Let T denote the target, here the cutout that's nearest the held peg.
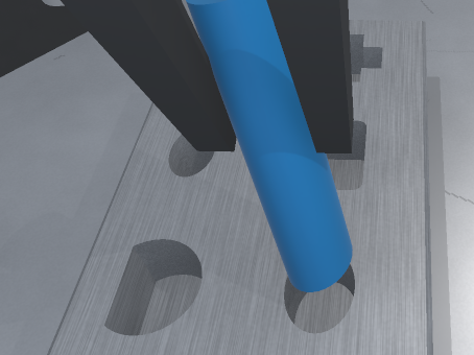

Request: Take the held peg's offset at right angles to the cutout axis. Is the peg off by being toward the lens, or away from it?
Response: Away from the lens, 4 mm.

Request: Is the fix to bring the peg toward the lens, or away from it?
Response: Toward the lens, 4 mm.

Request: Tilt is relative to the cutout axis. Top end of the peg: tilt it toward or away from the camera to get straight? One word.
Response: toward

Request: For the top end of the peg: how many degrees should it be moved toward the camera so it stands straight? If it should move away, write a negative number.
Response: +20°

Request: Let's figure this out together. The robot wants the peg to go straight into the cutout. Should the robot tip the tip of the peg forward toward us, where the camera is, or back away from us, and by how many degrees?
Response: Back away from us, 20 degrees.

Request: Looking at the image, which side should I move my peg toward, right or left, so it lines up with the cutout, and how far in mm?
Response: Left, 1 mm

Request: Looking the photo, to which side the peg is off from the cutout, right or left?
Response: Right

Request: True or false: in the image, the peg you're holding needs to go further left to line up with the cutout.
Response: True

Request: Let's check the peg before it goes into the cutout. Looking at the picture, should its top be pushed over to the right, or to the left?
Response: Right

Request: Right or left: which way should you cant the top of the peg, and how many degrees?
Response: Right, 5 degrees

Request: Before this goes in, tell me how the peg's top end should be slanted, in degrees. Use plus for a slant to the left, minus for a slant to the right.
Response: -5°
